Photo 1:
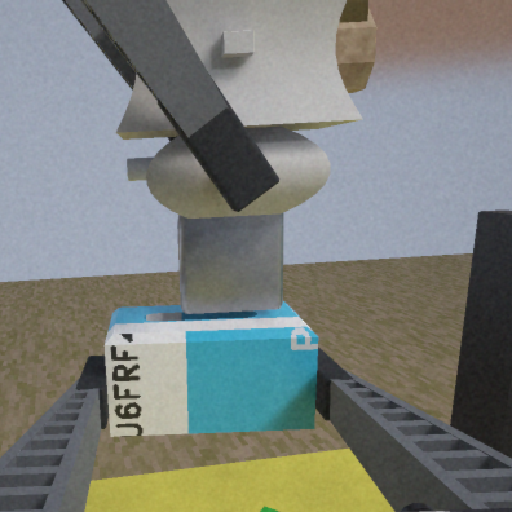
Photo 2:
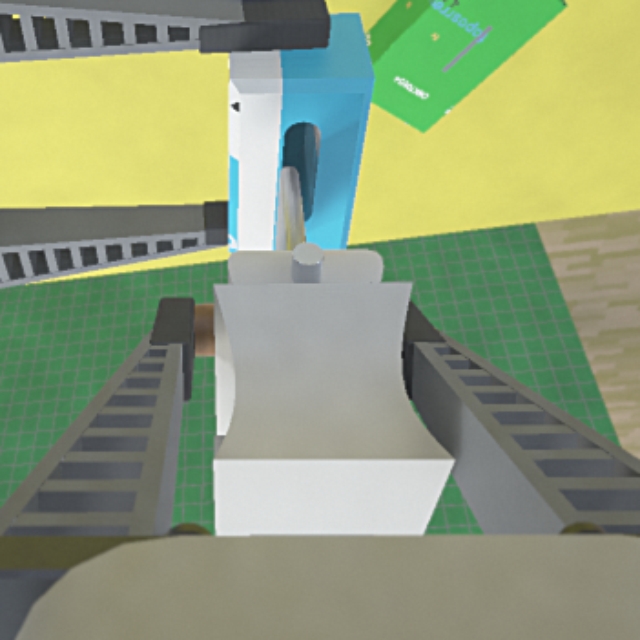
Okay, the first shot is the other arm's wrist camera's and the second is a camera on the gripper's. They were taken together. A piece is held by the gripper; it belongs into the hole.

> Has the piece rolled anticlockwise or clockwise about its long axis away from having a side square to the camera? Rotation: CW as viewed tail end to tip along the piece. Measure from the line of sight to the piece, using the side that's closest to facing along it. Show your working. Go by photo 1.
Across its tip, its midline runs from (184, 312) to (279, 307)
Square to the camera, that would run from (184, 310) to (280, 309)
So it's rolled about 8° anticlockwise
So: Anticlockwise
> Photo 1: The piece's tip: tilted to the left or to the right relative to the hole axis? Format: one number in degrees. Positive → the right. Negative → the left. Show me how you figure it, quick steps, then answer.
Tip at (231, 309)
50 mm back along its center line: (228, 128)
If it were straight, that would be at (231, 127)
The difference has a component of 2.7 px to the left
At about 3.81 px/mm, that's 2.7 / 3.81 = 0.7 mm
Its tail end leans asin(0.7 / 50) = 1° that way, so its tip points to the right
So: 1
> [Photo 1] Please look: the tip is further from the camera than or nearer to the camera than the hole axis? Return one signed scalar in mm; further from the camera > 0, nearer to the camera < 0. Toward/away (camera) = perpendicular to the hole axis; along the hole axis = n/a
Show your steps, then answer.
Photo 1: tip at (231, 309), hole at (200, 315)
Photo 2: tip at (286, 209), hole at (298, 176)
Let g be the gap along the axis, d the offset away from photo 1's camera, and s the offset to the right in photo 1
s ≈ 9.2 mm
In photo 1 it looks 1.5 mm out along the axis: 0.96 g + 0.28 d - 0.01 s = 1.5
In photo 2 it looks -4.0 mm across the axis (right is positive): 0.97 d - 0.25 s = -4.0
Solving: g = 2.2 mm, d = -1.8 mm
So: -1.8
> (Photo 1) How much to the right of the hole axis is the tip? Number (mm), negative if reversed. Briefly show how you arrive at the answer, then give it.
Tip at (231, 309), hole at (200, 315)
Gap along the axis ≈ 2.2 mm
Pushed straight in, it lands at (231, 316)
Its miss has a component of 31.5 px to the right
Scale that way ≈ 3.43 px/mm
Offset = 31.5 / 3.43 = 9.2 mm
So: 9.2
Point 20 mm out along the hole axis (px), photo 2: (304, 236)
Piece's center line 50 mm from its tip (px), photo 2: (302, 378)
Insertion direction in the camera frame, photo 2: [0.02, -0.72, 0.69]
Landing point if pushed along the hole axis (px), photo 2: (285, 203)
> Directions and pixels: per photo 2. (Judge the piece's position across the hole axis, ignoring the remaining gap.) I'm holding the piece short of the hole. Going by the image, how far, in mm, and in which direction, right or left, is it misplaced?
3.8 mm, left
